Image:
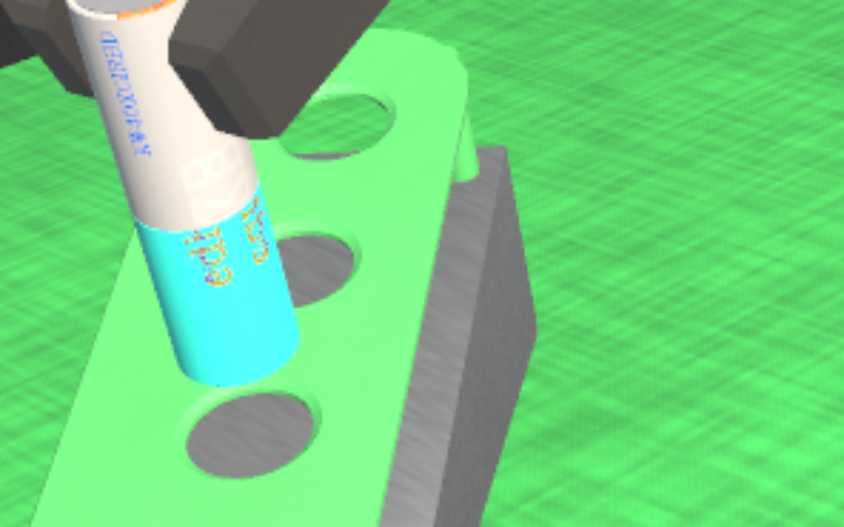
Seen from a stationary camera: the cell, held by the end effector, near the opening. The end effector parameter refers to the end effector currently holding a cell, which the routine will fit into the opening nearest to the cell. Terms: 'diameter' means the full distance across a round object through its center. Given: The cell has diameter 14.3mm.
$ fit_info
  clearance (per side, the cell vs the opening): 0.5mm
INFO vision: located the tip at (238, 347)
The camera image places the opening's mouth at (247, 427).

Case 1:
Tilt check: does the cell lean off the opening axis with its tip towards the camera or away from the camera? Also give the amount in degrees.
Towards, 1°

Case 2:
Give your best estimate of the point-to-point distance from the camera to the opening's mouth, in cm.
31.0 cm

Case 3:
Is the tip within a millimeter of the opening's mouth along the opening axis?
No

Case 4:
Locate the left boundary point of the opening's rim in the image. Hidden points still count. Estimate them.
(184, 444)

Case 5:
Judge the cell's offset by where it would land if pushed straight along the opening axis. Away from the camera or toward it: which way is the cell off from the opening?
toward

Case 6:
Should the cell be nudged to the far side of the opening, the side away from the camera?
Yes

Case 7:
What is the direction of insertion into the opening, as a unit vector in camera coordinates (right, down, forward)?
[0.12, 0.74, 0.66]

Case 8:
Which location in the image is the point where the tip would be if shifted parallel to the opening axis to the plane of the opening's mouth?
(262, 432)

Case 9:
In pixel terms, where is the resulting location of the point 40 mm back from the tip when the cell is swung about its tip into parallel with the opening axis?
(159, 62)

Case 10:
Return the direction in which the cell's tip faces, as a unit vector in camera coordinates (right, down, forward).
[0.13, 0.76, 0.64]

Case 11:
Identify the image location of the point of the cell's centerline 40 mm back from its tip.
(155, 58)

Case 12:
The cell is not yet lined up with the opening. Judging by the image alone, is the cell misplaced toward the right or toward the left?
Toward the right

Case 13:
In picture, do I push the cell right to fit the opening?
No

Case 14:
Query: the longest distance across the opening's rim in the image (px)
131 px

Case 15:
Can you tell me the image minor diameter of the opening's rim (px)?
85 px
